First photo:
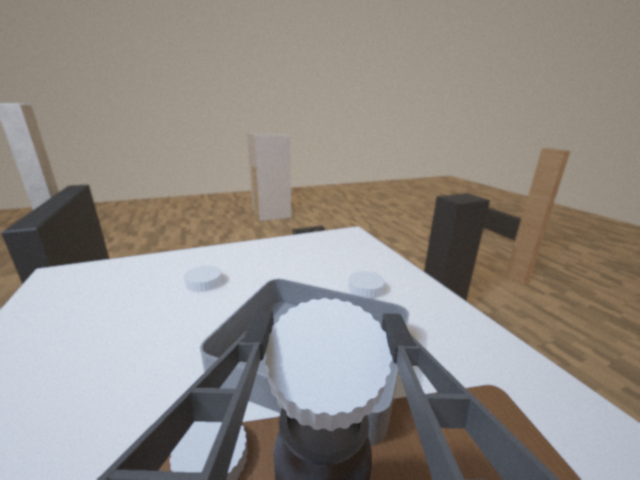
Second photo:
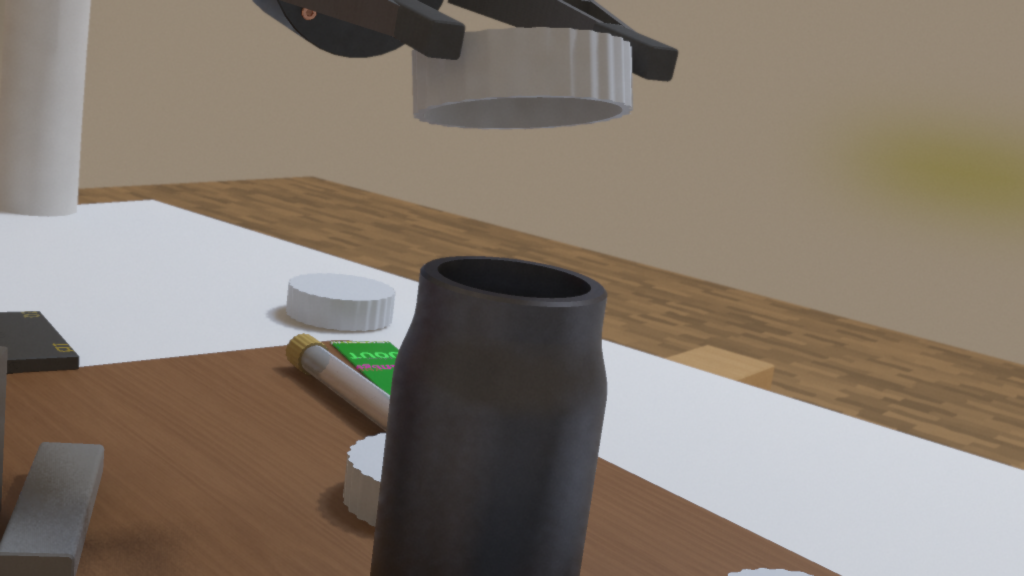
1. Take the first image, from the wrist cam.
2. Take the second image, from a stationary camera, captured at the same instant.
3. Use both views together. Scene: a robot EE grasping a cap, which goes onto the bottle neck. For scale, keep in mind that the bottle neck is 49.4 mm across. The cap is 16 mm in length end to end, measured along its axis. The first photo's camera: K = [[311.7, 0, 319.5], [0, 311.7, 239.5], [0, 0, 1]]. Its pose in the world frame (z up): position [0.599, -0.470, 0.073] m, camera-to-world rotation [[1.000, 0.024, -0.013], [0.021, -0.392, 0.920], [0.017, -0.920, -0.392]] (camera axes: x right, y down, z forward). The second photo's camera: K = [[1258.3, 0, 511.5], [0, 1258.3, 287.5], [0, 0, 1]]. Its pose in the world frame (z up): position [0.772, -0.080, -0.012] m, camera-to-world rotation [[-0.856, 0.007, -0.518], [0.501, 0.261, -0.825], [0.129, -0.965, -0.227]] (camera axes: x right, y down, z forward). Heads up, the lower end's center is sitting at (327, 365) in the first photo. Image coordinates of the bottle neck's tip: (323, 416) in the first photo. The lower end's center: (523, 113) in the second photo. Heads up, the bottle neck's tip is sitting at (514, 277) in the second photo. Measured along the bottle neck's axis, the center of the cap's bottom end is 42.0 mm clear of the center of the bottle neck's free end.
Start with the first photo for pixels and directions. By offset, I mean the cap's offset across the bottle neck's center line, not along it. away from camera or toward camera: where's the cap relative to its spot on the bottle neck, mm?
toward camera, 5 mm

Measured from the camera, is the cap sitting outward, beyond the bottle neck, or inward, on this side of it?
Inward

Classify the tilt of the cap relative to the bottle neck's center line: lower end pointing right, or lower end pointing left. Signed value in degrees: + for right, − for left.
-0.8

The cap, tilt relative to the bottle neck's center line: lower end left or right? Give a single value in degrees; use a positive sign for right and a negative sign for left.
-0.8

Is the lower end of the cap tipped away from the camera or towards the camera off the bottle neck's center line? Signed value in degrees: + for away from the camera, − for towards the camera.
16.6

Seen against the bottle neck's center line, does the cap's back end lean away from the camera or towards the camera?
towards
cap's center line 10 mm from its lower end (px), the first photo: (327, 354)
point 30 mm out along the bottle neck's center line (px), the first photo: (325, 375)
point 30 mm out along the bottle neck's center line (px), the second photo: (529, 163)
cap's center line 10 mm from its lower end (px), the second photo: (522, 75)
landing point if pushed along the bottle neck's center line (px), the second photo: (502, 272)
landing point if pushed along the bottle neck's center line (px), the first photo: (324, 425)

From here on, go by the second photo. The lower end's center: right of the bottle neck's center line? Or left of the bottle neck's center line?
left

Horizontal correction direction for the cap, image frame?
right

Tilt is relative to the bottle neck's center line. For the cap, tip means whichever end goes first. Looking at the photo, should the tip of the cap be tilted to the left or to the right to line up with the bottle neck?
To the left.

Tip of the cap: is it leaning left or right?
Right.
